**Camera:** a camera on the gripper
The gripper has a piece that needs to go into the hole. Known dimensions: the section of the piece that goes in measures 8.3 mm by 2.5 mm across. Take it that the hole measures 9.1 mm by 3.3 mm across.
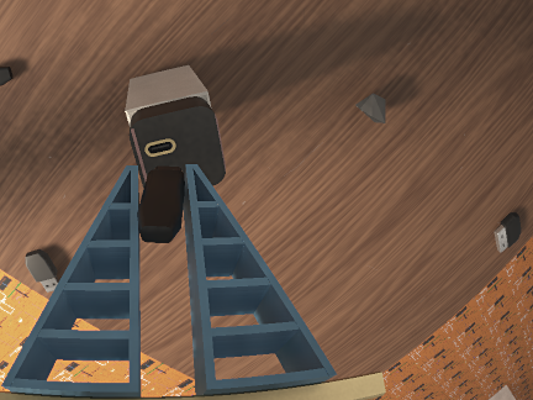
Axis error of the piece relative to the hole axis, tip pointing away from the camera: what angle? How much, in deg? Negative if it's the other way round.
-1

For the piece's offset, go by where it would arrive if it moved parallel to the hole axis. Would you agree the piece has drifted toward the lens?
Yes

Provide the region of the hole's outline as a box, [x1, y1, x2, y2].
[148, 141, 172, 153]

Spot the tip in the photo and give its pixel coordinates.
(168, 169)

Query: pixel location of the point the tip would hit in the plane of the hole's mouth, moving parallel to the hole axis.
(164, 143)

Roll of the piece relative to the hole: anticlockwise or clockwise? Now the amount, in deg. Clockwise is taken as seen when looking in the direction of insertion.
Clockwise, 13°

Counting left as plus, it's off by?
-1.7 mm

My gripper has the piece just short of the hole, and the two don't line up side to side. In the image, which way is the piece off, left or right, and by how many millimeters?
Right, 1.7 mm

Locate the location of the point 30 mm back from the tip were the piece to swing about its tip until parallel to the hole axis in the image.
(175, 219)

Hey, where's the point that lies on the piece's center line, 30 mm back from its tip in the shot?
(158, 222)

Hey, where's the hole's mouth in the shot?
(160, 147)

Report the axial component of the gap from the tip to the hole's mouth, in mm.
23.8 mm

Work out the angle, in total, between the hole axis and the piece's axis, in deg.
8°
